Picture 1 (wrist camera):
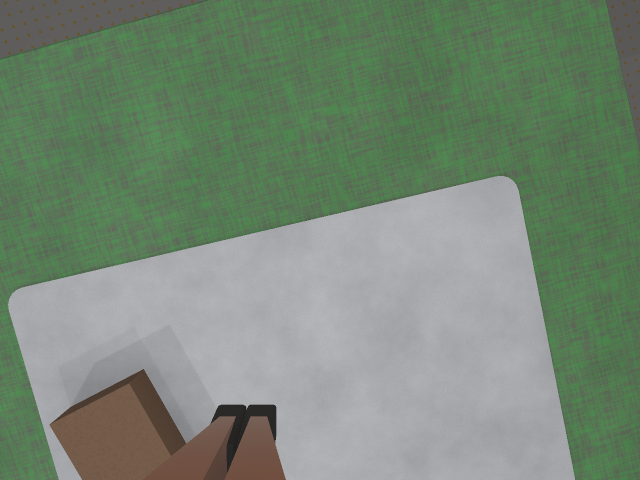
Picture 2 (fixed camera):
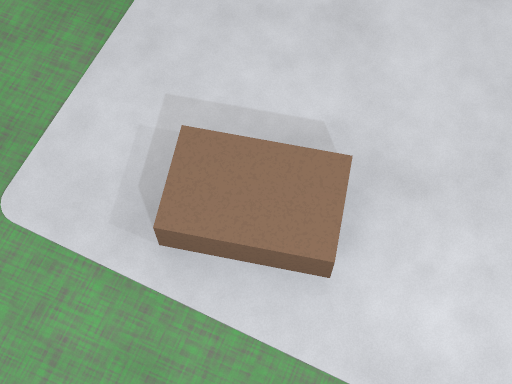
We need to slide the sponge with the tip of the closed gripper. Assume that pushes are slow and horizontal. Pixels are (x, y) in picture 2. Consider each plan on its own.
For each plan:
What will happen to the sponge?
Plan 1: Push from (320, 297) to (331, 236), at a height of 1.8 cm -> It slides, and turns counterclockwise by about 20° (seen from above).
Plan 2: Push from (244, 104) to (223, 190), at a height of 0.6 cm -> It slides, and turns counterclockwise by about 30° (seen from above).
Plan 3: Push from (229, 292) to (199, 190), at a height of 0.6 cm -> It slides, and turns clockwise by about 40° (seen from above).
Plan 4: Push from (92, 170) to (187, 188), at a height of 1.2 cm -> It slides along with almost no turn.
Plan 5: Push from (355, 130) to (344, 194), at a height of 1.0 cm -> It slides, and turns clockwise by about 20° (seen from above).
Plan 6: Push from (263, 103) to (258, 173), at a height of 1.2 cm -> It slides along with almost no turn.
